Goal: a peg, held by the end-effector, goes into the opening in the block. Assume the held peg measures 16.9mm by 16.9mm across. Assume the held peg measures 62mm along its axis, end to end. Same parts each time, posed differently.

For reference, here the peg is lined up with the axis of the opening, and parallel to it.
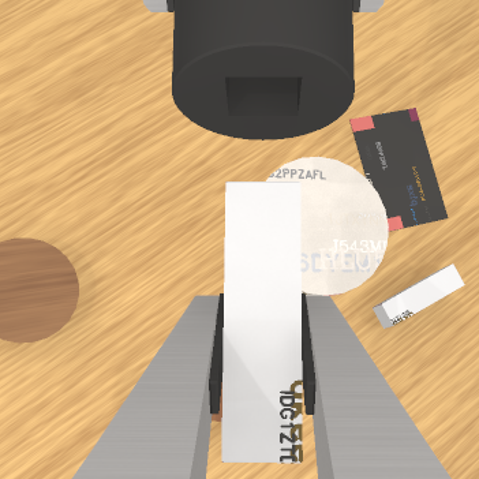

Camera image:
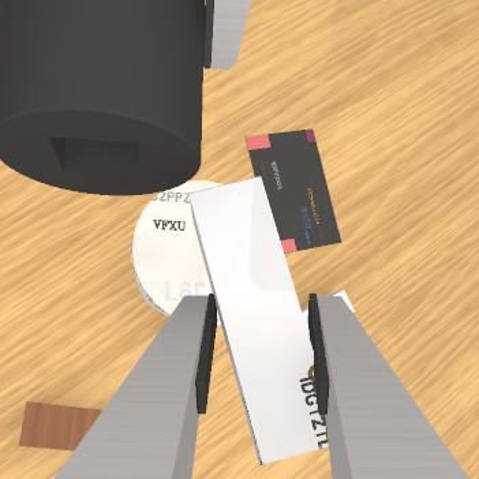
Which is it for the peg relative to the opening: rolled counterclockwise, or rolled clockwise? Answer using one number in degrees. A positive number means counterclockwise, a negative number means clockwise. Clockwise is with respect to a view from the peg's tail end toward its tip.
5
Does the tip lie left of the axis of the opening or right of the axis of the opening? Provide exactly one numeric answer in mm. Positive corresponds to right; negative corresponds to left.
28.8
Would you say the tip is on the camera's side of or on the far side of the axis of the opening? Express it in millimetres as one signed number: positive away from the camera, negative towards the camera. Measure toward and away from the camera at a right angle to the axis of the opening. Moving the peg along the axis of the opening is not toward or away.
10.0
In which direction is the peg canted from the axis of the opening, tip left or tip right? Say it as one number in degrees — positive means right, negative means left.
-15
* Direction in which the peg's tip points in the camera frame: [-0.27, -0.94, 0.21]

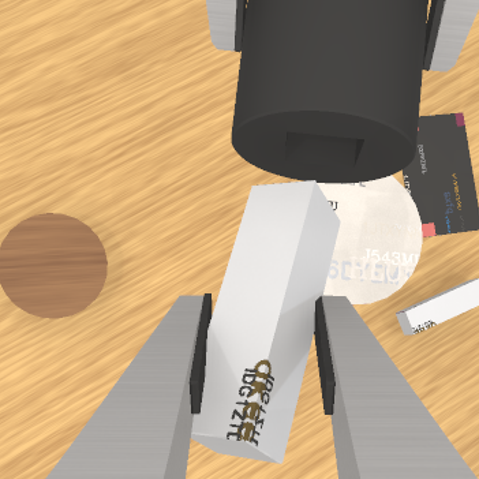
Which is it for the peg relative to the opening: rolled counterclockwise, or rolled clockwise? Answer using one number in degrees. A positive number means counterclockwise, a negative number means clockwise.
30
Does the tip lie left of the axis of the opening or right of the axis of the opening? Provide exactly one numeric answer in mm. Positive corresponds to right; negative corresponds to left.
-4.8
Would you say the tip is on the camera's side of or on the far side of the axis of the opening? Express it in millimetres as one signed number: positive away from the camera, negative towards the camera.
3.2
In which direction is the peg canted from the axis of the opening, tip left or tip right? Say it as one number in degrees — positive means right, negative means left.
8
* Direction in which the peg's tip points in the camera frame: [0.25, -0.90, 0.36]

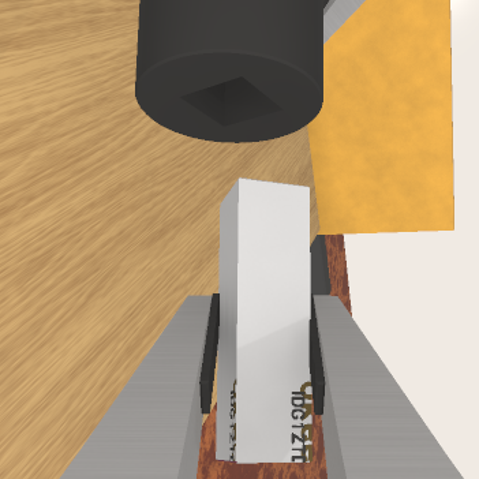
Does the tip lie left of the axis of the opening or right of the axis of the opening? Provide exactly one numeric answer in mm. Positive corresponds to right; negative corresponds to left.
7.9
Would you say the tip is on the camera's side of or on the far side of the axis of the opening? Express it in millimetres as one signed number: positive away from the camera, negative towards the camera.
2.4
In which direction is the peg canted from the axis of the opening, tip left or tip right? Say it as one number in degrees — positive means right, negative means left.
-1
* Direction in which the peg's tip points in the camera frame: [0.01, -0.98, 0.18]

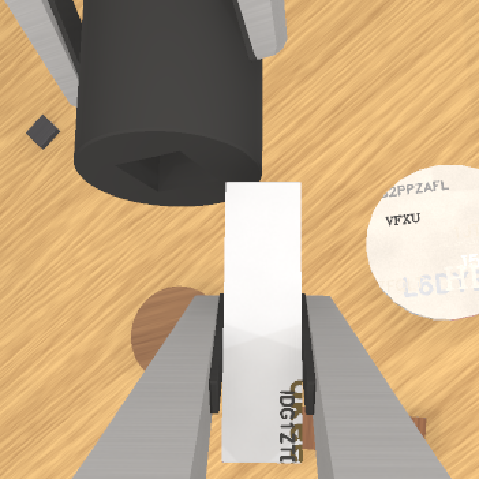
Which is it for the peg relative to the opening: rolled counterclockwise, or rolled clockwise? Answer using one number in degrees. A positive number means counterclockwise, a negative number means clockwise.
-25
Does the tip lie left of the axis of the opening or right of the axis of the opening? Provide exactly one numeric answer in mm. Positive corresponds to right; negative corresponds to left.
22.7
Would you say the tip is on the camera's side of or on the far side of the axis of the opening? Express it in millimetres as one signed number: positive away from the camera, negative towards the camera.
-1.8
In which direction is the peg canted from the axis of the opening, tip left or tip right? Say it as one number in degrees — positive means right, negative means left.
0
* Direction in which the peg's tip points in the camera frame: [0.01, -0.98, 0.18]

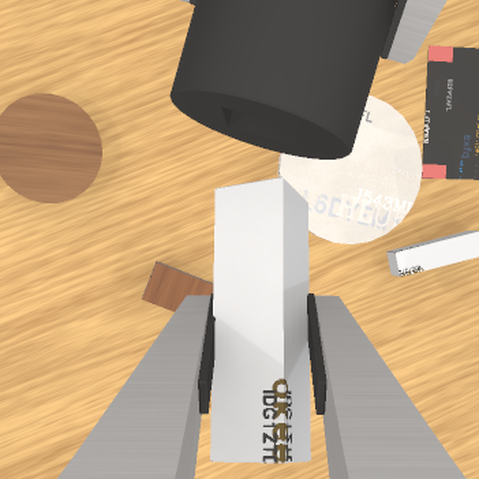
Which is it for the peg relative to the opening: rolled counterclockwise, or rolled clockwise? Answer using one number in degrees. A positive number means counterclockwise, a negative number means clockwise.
23
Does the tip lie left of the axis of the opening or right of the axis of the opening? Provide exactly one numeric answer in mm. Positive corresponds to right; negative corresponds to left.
4.9
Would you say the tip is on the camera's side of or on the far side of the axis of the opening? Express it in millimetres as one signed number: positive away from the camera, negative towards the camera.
-0.4
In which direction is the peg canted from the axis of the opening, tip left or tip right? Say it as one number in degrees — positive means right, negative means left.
-15
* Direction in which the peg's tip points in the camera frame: [0.01, -0.98, 0.18]

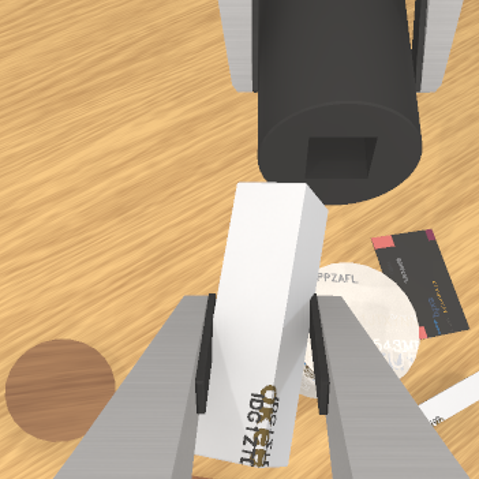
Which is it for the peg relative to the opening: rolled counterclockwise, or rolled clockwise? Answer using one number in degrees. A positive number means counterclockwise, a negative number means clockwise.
21
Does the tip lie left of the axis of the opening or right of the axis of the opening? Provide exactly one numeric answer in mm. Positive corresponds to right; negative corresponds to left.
-14.3
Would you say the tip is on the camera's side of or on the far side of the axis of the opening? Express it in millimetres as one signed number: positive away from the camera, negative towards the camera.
-17.6
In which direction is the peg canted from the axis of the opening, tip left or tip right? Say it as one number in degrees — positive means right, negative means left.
11
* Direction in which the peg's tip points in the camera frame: [0.17, -0.98, 0.13]

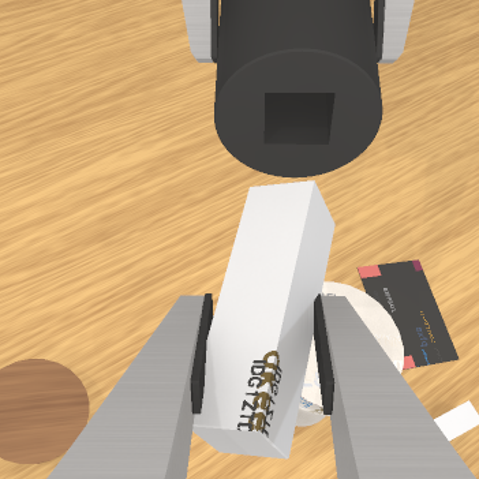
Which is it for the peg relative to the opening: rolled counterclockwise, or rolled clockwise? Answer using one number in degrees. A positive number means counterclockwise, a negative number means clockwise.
22
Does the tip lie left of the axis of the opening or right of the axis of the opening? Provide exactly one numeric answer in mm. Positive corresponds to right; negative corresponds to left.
-1.7
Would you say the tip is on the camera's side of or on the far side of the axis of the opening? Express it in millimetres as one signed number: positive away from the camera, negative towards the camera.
2.9
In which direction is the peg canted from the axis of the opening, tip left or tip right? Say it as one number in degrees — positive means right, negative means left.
12
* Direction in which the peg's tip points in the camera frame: [0.21, -0.87, 0.44]
